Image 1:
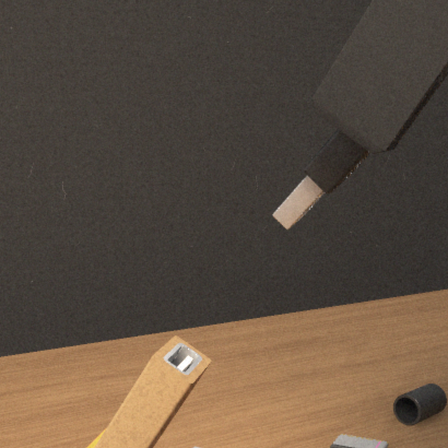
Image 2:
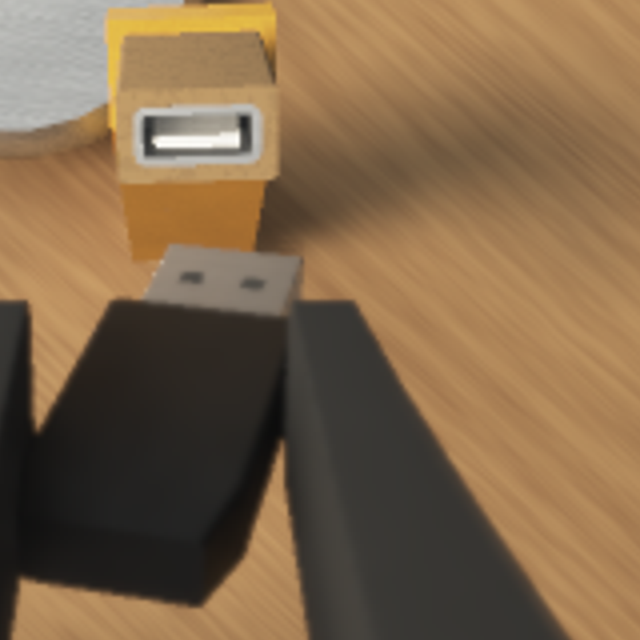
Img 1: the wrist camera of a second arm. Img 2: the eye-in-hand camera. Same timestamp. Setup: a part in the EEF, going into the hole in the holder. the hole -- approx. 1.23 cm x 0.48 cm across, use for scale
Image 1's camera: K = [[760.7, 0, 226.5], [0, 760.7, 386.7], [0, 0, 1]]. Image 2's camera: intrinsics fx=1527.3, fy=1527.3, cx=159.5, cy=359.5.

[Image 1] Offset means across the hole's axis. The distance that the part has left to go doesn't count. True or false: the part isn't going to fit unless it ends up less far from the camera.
True
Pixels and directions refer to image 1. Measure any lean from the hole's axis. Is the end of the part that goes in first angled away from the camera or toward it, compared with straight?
away
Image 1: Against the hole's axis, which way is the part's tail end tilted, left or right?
right
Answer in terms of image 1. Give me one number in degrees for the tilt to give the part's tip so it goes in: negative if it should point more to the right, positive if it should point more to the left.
-8°
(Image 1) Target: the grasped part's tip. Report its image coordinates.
(289, 214)
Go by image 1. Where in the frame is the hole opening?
(183, 358)
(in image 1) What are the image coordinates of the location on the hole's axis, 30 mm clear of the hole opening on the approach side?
(255, 249)
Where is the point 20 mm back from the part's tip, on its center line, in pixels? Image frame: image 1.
(353, 143)
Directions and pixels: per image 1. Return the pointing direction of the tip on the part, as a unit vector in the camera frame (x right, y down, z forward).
[-0.57, 0.55, 0.61]
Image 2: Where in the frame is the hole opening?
(197, 135)
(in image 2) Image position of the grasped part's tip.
(236, 271)
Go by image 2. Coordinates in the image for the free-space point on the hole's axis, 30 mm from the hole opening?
(204, 219)
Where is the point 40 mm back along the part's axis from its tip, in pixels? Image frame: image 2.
(111, 558)
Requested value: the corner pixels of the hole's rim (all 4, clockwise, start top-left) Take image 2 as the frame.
(141, 116), (252, 112), (252, 154), (143, 158)
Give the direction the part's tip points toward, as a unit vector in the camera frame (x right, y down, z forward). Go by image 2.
[0.25, -0.53, 0.81]
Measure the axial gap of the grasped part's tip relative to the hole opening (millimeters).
39.6 mm
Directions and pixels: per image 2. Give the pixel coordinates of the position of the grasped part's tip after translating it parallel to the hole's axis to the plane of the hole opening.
(220, 150)
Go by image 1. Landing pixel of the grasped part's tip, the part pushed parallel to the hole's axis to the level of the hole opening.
(192, 359)
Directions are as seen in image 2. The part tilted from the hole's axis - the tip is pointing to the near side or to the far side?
near side
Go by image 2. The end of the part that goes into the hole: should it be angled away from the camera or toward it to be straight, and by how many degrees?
Away from the camera, 8°
